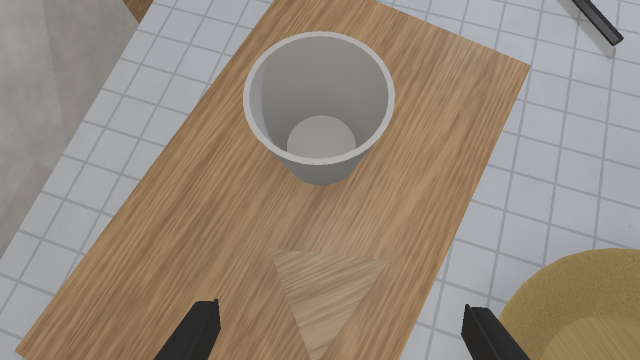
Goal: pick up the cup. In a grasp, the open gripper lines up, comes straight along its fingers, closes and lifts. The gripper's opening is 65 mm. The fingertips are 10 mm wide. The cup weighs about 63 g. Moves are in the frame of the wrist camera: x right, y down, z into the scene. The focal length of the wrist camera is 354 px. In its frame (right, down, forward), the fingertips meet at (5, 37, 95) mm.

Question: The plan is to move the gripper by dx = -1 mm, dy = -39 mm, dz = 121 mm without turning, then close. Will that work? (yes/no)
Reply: no

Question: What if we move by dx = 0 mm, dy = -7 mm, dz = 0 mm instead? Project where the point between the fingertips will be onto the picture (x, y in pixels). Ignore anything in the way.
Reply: (340, 291)

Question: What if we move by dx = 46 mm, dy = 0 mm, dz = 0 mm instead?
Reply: (512, 316)
